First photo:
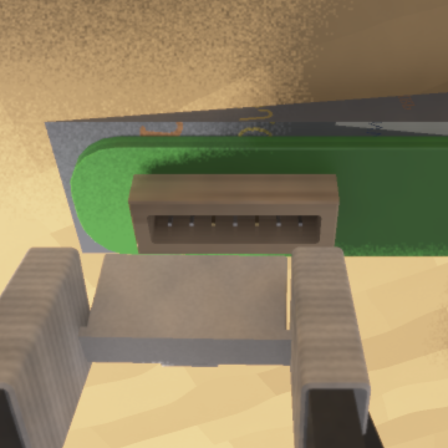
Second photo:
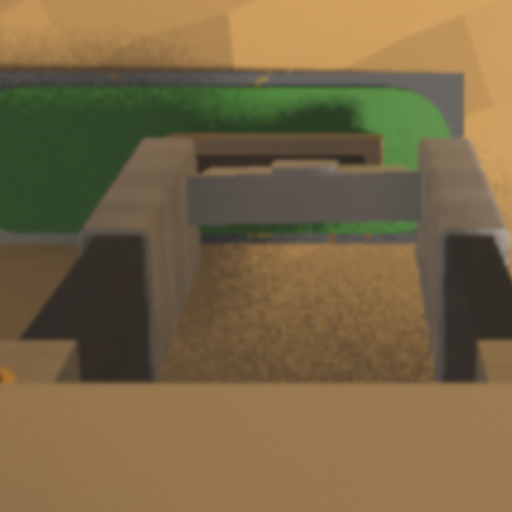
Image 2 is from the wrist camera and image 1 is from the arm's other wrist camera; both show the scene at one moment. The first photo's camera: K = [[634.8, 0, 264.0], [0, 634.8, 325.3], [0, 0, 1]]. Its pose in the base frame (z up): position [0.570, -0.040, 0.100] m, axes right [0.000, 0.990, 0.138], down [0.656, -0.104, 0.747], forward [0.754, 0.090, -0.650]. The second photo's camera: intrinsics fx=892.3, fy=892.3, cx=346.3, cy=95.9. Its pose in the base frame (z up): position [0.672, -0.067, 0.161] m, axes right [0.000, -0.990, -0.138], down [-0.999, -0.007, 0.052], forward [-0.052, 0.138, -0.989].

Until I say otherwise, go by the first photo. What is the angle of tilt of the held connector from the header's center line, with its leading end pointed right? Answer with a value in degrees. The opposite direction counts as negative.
1
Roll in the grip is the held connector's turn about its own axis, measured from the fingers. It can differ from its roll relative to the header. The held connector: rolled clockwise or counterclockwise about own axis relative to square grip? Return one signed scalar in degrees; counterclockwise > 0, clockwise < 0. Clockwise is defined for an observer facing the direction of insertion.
1
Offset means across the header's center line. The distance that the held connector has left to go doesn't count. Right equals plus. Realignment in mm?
6.4 mm
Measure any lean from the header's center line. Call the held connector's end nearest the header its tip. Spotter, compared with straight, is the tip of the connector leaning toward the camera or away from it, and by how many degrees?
Toward the camera, 4°
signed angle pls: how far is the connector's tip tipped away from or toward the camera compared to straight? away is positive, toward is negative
-4°
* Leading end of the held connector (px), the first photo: (197, 266)
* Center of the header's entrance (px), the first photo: (234, 229)
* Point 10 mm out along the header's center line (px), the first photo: (233, 265)
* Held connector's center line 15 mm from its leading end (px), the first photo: (188, 333)
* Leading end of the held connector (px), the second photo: (307, 186)
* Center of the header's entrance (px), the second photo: (273, 175)
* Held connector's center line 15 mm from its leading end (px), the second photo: (305, 195)
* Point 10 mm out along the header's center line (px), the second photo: (268, 183)
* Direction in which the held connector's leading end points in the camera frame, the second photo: [-0.03, 0.01, 1.00]
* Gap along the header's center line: 10.6 mm
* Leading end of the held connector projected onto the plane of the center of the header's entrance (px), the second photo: (309, 177)
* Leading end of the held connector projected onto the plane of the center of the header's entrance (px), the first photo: (201, 228)
